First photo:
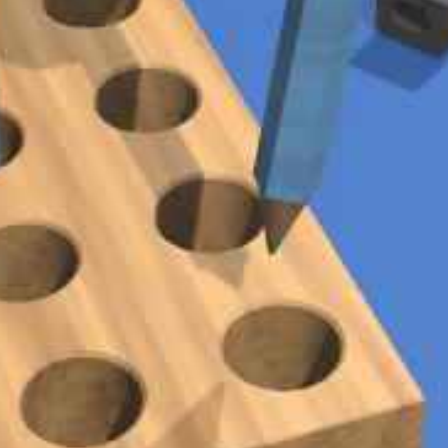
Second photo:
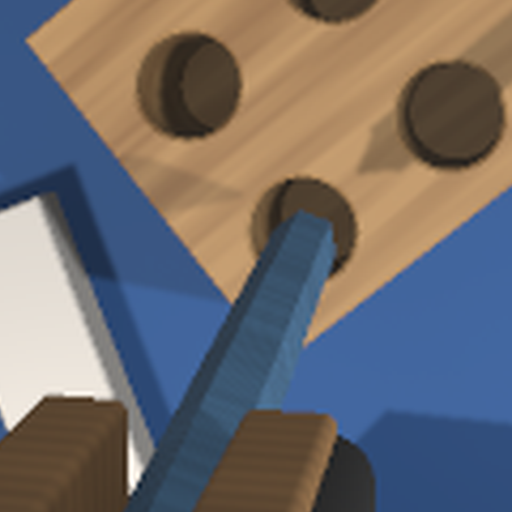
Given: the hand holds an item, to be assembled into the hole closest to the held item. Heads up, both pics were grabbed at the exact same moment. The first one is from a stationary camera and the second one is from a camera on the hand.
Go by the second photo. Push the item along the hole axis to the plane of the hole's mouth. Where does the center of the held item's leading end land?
[325, 213]
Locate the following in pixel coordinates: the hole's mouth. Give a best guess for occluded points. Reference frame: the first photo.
[281, 343]
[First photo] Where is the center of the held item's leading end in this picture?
[271, 252]
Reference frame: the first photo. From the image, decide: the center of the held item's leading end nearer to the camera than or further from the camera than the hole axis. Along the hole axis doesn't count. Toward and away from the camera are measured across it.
further
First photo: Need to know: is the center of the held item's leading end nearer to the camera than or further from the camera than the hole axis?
further
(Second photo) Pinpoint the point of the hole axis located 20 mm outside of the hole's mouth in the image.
[283, 243]
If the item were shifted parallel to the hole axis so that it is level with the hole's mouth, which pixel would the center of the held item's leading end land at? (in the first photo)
[269, 321]
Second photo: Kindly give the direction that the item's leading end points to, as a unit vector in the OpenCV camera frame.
[0.03, -0.27, 0.96]
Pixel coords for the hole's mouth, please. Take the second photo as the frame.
[302, 230]
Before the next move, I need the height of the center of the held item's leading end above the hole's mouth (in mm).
13.6 mm
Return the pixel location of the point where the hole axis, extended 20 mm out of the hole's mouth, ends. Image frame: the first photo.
[284, 239]
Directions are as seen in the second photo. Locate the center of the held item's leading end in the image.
[314, 220]
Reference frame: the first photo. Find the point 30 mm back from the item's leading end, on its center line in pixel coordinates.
[306, 87]
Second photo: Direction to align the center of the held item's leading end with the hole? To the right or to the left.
left
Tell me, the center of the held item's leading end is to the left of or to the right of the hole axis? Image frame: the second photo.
right
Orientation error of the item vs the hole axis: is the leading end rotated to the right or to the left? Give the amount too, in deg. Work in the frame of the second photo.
left, 1°
